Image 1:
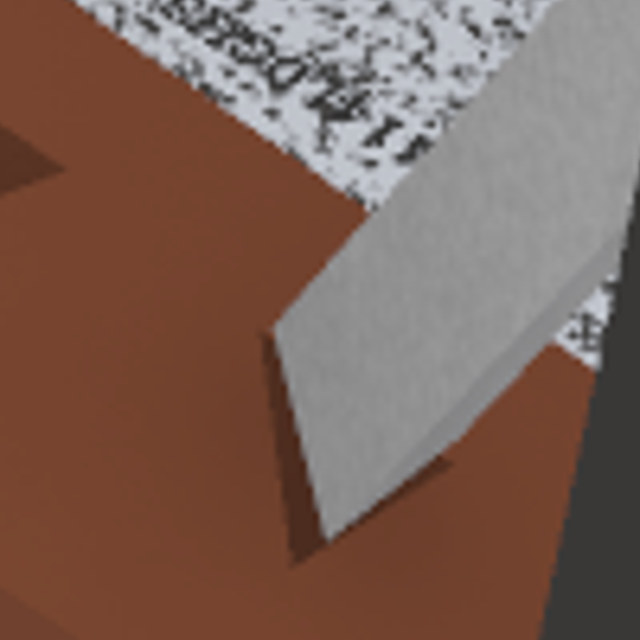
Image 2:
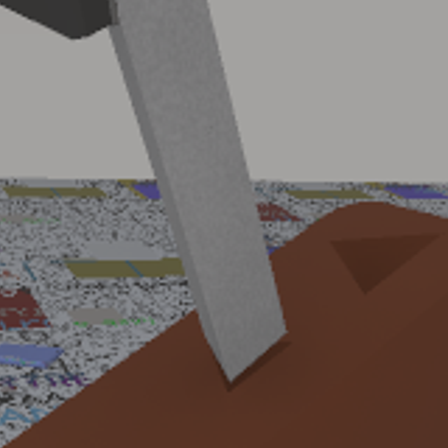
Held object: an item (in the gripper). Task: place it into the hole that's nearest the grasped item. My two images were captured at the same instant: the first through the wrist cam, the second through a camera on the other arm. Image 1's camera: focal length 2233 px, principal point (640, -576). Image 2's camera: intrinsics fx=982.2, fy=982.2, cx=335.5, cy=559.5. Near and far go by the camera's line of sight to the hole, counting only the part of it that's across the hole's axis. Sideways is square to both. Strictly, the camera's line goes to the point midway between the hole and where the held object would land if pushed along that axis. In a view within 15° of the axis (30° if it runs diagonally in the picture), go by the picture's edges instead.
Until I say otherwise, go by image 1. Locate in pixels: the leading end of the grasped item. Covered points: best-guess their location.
(346, 441)

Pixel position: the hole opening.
(336, 451)

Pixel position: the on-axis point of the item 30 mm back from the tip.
(592, 171)

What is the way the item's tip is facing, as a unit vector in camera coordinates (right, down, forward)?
[-0.59, 0.74, 0.33]

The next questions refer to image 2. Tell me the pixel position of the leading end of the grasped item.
(241, 353)

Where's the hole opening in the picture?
(243, 359)

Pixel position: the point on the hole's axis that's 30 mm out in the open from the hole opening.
(195, 210)

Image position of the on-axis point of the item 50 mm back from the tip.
(163, 81)

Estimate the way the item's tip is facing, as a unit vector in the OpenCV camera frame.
[0.16, 0.65, 0.74]

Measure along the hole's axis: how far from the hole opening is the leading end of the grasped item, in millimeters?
1 mm

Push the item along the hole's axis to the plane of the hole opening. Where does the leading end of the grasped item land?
(243, 359)

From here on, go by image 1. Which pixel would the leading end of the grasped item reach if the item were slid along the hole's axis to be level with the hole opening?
(336, 451)

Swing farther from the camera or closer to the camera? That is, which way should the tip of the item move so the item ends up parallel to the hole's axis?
farther

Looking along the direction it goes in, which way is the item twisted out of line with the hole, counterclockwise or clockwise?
It's twisted 4° counterclockwise out of line.

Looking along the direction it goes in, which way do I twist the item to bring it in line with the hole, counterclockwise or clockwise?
Twist it 4° clockwise.
